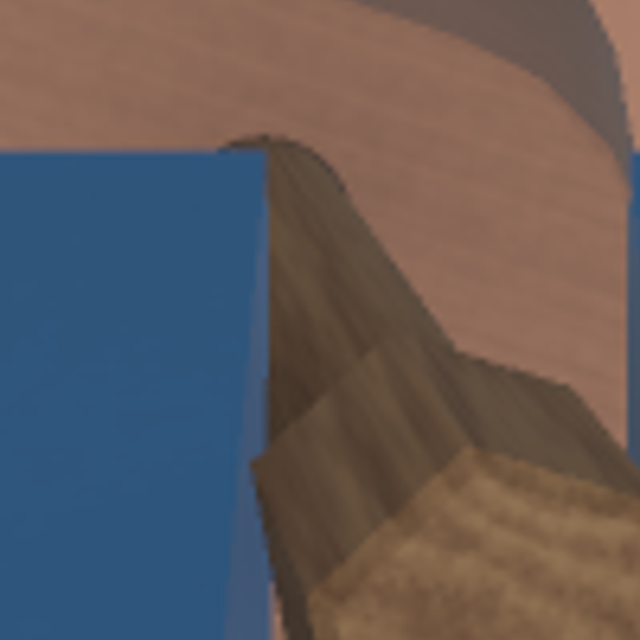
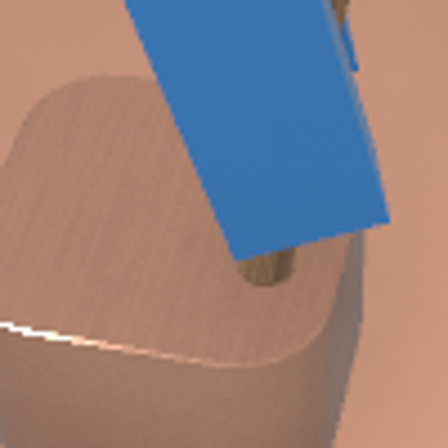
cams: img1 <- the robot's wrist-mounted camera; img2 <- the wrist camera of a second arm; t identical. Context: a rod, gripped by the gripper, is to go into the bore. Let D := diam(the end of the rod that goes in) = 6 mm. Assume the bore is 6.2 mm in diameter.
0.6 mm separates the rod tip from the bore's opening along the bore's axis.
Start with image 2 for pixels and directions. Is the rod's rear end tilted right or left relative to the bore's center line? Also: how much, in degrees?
Can't tell exactly from this view: somewhere between 2° left and 28° right. I'd look again from closer, or from another side.
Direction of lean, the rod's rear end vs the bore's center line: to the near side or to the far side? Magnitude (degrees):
Hard to tell from this view: probably between 28° to the near side and 2° to the far side. A closer look or another angle would help.
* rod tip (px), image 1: (263, 228)
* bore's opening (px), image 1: (263, 223)
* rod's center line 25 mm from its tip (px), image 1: (350, 379)
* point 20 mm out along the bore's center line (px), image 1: (235, 388)
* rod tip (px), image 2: (266, 261)
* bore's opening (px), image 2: (266, 265)
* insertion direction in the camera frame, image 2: [0.00, 0.65, 0.76]
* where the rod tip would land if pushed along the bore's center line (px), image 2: (266, 265)
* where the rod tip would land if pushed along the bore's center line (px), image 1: (263, 223)
